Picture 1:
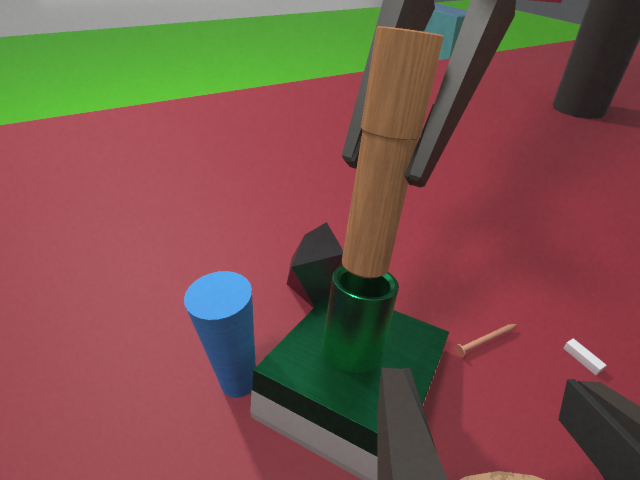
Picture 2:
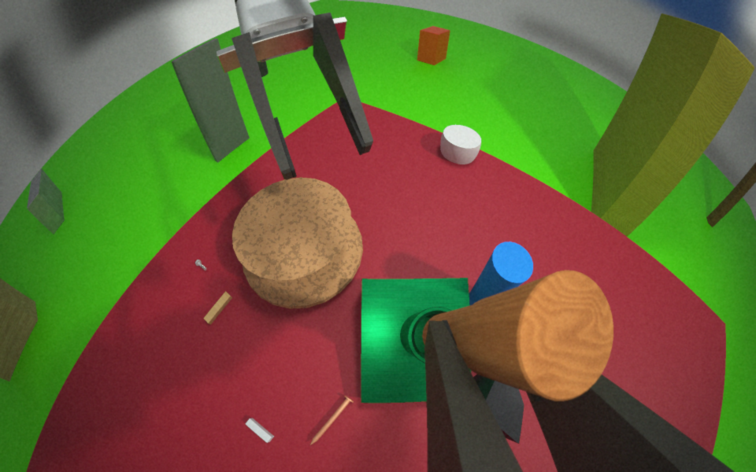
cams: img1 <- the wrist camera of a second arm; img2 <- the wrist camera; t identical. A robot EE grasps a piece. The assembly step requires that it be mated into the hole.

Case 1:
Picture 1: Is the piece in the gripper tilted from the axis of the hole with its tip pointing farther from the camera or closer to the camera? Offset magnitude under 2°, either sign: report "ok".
ok
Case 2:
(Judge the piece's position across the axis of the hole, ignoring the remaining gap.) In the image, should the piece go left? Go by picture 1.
No
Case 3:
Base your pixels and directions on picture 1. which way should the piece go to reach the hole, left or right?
right
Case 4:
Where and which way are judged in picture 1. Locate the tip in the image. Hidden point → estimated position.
(364, 267)
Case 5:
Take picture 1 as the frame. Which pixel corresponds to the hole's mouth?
(365, 279)
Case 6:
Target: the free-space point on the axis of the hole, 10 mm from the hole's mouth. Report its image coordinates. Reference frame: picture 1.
(368, 264)
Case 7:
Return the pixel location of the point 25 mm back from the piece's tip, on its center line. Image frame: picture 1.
(372, 226)
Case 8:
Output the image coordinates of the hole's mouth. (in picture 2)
(437, 336)
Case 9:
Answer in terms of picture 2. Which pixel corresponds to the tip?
(443, 335)
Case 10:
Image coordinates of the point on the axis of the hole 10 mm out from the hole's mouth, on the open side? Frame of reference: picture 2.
(441, 336)
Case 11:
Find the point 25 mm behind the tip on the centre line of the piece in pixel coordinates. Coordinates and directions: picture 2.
(455, 335)
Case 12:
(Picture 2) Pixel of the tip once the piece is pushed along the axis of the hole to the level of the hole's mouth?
(440, 334)
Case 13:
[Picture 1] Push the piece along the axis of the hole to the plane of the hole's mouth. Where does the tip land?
(362, 279)
